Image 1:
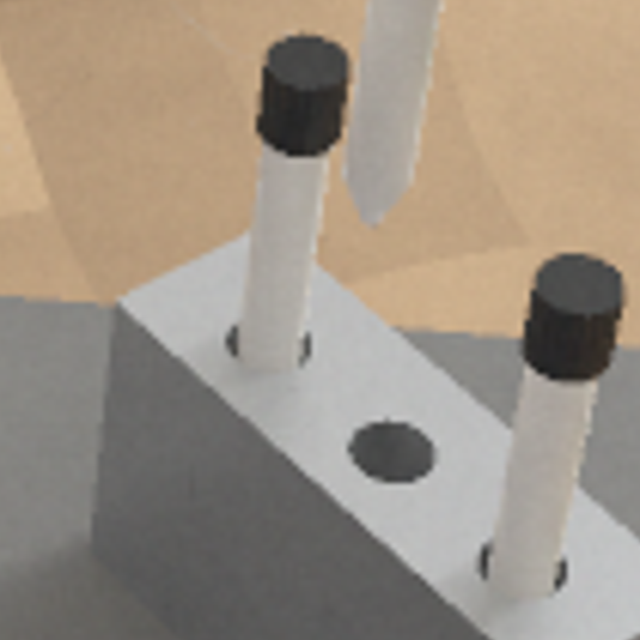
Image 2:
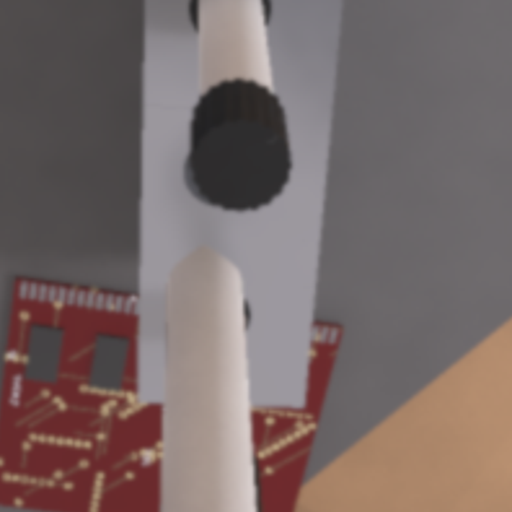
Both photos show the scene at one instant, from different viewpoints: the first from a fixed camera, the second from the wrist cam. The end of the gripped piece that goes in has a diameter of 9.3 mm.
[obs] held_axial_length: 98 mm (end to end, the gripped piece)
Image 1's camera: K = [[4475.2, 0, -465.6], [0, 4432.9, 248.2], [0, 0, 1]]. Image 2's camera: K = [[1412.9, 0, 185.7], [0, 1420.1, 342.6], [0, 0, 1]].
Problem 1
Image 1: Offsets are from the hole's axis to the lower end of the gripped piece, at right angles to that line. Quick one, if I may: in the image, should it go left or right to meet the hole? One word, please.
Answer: right
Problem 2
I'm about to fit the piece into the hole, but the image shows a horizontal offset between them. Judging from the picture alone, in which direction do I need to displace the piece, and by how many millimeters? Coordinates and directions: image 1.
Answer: Right, 8.0 mm.
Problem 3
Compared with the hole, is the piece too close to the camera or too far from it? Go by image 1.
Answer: Too far
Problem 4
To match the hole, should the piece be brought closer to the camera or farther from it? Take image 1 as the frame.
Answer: Closer
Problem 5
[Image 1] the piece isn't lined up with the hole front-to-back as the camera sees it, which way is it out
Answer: back, away from the camera
